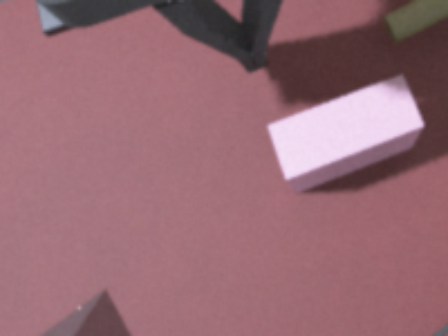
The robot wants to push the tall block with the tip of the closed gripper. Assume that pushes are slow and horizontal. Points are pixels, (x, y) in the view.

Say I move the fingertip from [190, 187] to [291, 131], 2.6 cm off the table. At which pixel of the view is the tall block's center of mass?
[346, 137]

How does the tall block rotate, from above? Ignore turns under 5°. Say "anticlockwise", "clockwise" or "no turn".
clockwise
